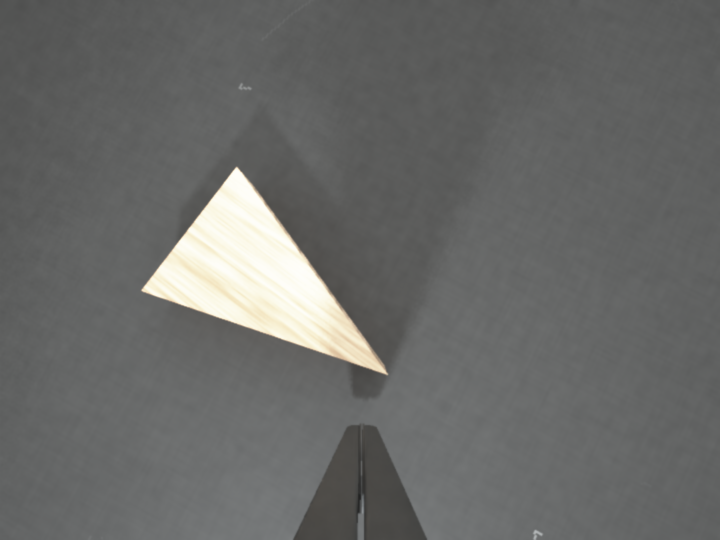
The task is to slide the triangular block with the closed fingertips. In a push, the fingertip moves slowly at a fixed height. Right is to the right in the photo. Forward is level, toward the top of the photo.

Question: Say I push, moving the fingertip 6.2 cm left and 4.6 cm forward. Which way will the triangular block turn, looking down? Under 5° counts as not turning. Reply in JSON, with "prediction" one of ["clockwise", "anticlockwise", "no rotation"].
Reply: {"prediction": "clockwise"}
